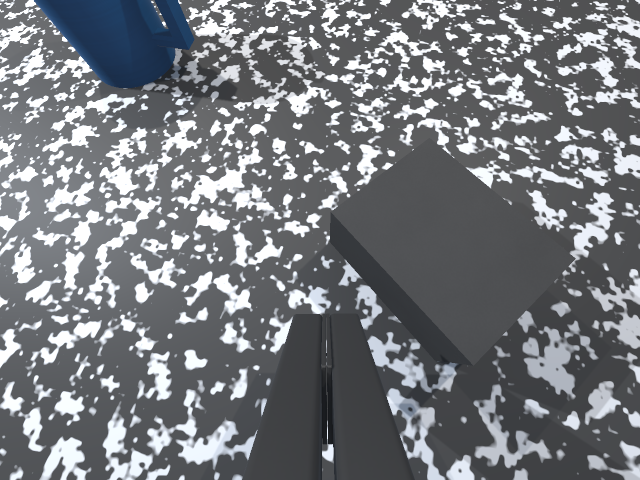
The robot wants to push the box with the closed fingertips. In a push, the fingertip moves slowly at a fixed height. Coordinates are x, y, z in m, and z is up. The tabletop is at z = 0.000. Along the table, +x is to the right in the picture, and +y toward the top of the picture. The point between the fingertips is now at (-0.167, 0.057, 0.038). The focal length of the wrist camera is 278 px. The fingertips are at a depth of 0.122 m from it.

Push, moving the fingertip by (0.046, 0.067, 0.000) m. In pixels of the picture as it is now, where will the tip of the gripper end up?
(413, 203)

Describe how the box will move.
It slides, and turns clockwise by about 40° (seen from above).

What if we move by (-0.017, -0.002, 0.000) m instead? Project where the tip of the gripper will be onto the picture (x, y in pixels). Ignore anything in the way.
(286, 345)

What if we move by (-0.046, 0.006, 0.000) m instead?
(223, 325)

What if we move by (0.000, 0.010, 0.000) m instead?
(326, 316)

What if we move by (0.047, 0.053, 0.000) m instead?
(418, 227)
